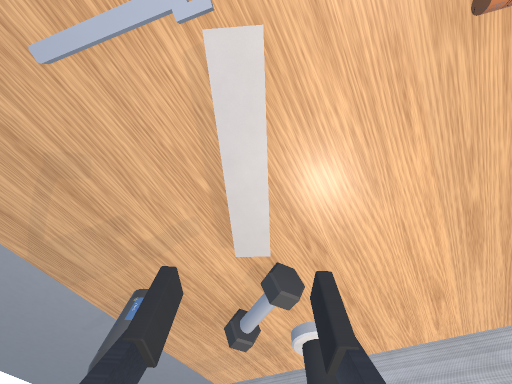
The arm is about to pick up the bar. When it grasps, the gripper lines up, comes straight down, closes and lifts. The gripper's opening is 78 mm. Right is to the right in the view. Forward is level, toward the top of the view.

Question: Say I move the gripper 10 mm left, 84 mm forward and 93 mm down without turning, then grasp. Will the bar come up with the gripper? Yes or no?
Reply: No

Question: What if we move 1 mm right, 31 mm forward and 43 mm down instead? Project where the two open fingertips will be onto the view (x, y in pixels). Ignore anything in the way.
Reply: [195, 198] and [306, 201]

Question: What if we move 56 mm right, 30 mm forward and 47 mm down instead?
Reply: [273, 198] and [383, 201]

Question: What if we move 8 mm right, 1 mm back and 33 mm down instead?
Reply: [207, 243] and [313, 246]

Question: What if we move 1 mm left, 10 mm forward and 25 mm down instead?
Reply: [189, 238] and [304, 242]

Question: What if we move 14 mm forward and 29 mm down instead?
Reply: [192, 230] and [306, 233]

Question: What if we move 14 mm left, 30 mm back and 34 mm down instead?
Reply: [185, 268] and [281, 271]

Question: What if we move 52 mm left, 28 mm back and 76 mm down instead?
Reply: [160, 231] and [238, 233]

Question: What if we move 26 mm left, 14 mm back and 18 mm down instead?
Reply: [157, 271] and [266, 274]
